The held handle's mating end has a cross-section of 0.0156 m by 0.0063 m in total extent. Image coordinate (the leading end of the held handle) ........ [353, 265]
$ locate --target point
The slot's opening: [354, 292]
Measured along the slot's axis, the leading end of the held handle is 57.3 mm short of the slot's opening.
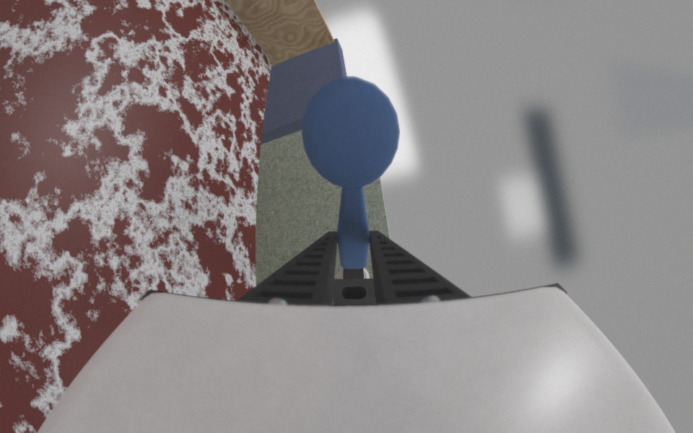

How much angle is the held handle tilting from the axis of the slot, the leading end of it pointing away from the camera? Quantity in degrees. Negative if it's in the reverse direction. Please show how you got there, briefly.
Leading end at [353, 265]
50 mm back along its center line: [352, 223]
If it were straight, that would be at [353, 223]
The difference has a component of 0.0 px toward the camera
At about 2.0 px/mm, that's 0.0 / 2.0 = 0.0 mm
Its back end leans asin(0.0 / 50) = 0° that way
So: 0
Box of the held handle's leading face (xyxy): [346, 262, 361, 268]
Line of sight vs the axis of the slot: 15 degrees
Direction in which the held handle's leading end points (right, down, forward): [0.04, 0.53, 0.85]
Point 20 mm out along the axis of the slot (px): [353, 285]
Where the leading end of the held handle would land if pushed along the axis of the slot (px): [354, 291]
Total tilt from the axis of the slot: 0 degrees
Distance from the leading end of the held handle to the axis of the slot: 1.2 mm
